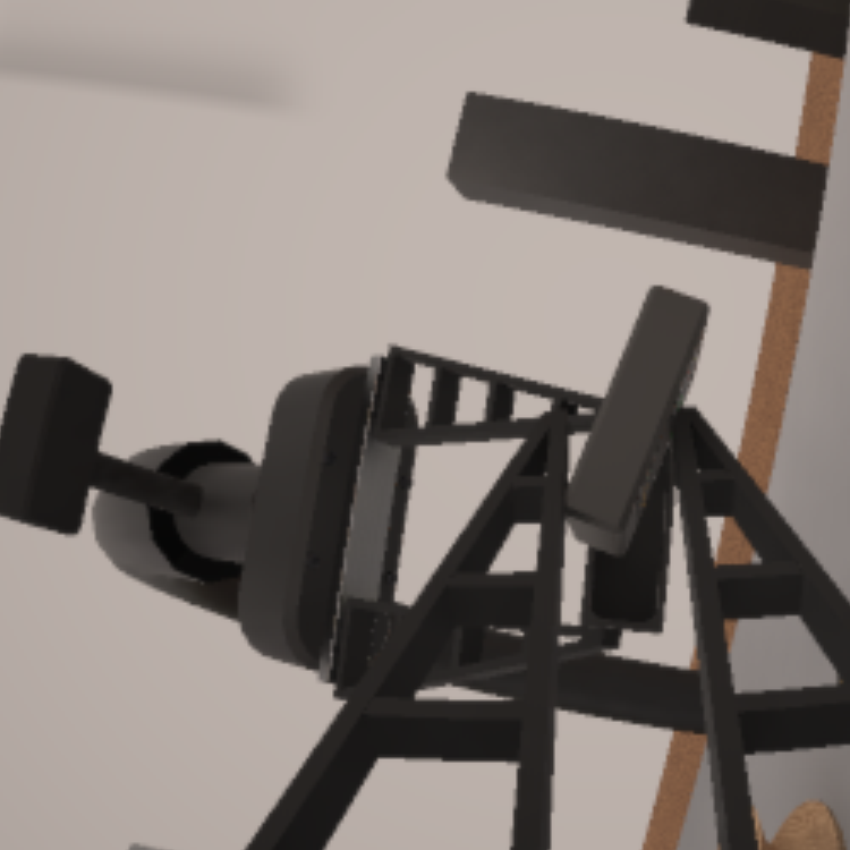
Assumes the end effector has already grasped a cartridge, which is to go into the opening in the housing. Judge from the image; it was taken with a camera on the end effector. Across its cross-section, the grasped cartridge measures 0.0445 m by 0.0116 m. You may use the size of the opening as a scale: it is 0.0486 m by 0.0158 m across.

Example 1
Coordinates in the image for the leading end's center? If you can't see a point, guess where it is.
(636, 452)
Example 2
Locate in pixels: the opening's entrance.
(631, 520)
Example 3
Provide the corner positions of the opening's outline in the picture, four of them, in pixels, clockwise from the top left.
(608, 419), (672, 425), (655, 623), (588, 617)
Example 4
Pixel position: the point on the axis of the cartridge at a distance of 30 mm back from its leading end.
(637, 415)
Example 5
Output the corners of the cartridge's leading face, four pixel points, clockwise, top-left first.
(651, 358), (689, 372), (619, 551), (579, 535)
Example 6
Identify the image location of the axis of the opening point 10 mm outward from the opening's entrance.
(632, 513)
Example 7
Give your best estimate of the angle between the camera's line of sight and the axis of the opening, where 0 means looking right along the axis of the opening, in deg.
8°
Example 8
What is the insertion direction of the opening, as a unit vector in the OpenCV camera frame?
[0.01, 0.37, 0.93]
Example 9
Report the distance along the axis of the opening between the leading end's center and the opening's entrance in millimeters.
Unclear from nearly end-on: roughly 9 to 31 mm. A side view would settle it.
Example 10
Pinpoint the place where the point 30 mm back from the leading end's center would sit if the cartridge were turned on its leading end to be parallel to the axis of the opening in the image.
(639, 415)
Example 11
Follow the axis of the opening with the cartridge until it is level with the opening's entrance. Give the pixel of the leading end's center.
(633, 476)
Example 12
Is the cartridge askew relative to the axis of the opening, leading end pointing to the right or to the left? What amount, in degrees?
right, 1°
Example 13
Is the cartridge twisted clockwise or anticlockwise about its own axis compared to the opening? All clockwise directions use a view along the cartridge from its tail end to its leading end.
clockwise
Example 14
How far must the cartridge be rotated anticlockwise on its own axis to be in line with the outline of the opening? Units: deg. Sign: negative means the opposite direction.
16
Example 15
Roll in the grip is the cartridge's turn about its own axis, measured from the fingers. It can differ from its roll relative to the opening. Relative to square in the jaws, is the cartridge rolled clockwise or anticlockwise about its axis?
clockwise
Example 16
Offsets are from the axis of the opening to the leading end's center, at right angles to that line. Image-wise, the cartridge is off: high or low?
High
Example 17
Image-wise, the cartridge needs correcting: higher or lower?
Lower
